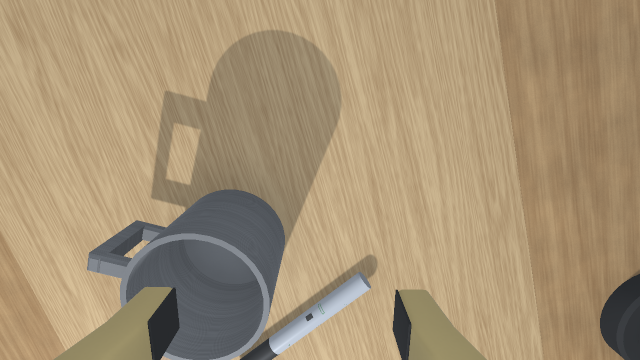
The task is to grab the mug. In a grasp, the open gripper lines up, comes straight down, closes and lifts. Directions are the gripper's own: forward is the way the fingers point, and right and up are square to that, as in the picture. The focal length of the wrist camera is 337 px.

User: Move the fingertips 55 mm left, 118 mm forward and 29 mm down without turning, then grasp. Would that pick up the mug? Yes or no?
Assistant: No

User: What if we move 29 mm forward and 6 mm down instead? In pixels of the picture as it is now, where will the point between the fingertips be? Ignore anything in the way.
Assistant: [291, 277]

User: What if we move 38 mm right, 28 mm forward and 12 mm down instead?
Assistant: [386, 293]

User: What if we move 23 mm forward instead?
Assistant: [291, 272]

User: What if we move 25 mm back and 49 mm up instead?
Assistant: [271, 181]

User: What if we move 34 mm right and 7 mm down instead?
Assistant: [391, 328]

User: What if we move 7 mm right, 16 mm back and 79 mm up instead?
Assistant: [305, 32]

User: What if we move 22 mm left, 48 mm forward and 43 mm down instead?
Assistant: [251, 324]
